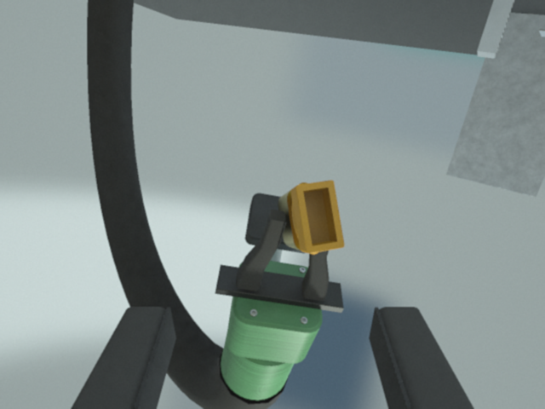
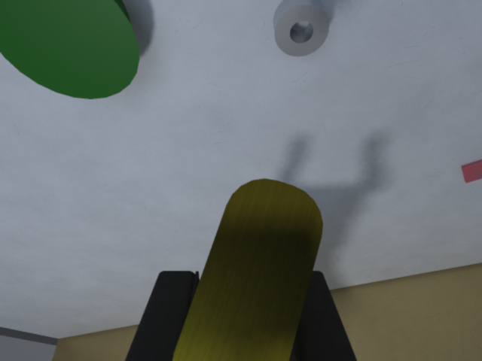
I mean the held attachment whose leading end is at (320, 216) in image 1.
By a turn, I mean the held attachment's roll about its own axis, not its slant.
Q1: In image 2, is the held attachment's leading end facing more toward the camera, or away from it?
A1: Away
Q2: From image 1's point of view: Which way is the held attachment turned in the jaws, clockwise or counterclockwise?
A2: Counterclockwise
